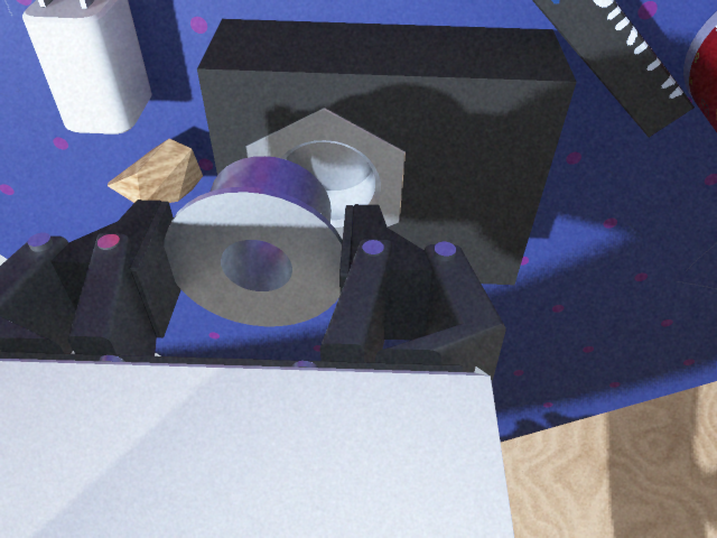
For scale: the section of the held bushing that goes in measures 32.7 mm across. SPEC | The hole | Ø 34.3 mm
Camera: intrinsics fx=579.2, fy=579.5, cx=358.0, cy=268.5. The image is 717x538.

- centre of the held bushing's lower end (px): (270, 208)
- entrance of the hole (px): (326, 187)
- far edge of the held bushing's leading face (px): (265, 251)
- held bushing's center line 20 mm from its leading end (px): (258, 258)
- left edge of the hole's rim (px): (278, 177)
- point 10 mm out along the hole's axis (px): (324, 205)
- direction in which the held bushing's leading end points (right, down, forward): [0.04, -0.69, 0.72]
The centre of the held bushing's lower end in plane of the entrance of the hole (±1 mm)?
no
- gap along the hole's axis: 0.0423 m
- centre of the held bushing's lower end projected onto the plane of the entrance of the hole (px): (290, 123)
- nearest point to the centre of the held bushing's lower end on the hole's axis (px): (315, 273)
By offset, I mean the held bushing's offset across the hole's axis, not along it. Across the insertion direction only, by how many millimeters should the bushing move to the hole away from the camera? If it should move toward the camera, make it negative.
+22.4 mm
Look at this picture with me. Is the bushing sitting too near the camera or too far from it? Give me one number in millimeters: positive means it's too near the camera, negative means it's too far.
+22.4 mm
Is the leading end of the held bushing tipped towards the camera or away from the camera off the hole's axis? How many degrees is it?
away, 2°
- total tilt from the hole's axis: 2°
